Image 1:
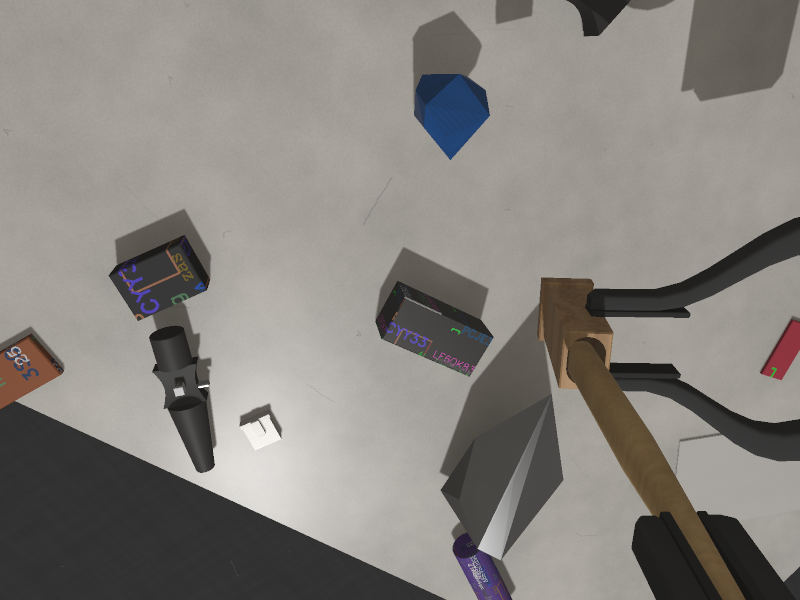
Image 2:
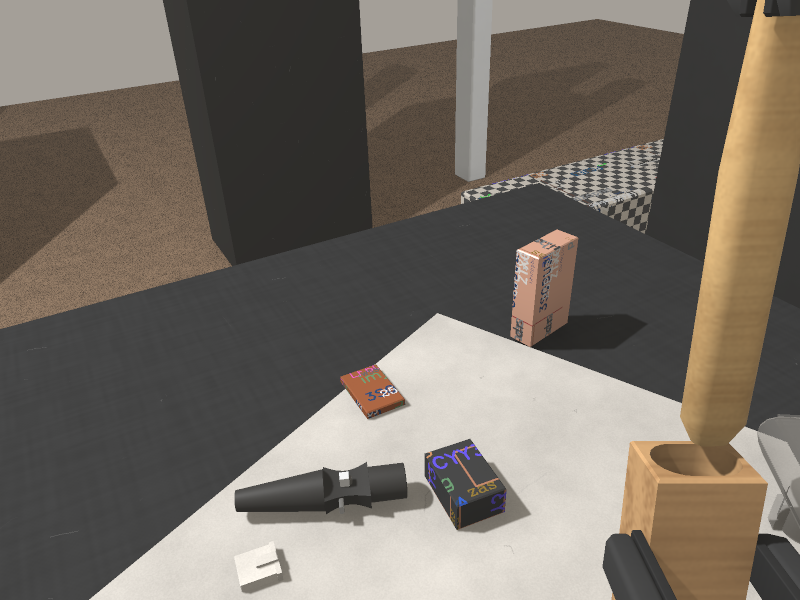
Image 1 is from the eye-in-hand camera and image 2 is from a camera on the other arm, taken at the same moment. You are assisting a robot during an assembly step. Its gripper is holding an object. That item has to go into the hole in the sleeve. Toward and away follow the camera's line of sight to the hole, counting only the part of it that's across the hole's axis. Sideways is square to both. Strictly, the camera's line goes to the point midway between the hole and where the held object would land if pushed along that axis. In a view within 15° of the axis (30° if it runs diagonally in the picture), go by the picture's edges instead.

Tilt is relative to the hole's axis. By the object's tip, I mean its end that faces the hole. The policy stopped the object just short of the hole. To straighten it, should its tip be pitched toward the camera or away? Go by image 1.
Its tip should be pitched away from the camera.

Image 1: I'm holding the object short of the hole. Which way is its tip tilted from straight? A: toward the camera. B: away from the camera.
A

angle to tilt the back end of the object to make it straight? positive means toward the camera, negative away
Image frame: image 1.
+5°

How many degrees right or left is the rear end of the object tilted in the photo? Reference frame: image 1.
5° right.

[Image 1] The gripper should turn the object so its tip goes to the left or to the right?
So the tip goes to the right.

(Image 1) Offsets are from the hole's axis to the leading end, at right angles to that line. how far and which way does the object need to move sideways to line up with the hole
1 mm right

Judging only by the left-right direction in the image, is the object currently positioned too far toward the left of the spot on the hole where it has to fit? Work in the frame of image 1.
Yes

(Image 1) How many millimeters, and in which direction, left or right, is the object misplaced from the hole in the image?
1 mm, left

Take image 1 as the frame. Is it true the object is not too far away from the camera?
Yes

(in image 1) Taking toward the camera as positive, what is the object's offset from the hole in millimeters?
4 mm
